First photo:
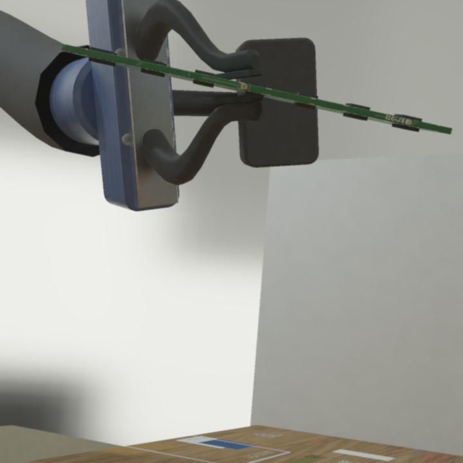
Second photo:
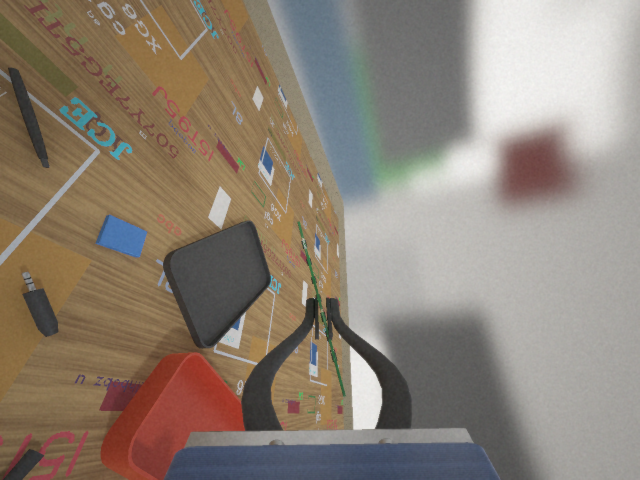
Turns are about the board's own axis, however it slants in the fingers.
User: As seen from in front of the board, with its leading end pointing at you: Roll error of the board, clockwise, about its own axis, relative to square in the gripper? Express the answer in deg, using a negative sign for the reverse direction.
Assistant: +15
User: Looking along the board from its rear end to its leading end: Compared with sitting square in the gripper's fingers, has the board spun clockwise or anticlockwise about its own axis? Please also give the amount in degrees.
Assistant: 15° anticlockwise
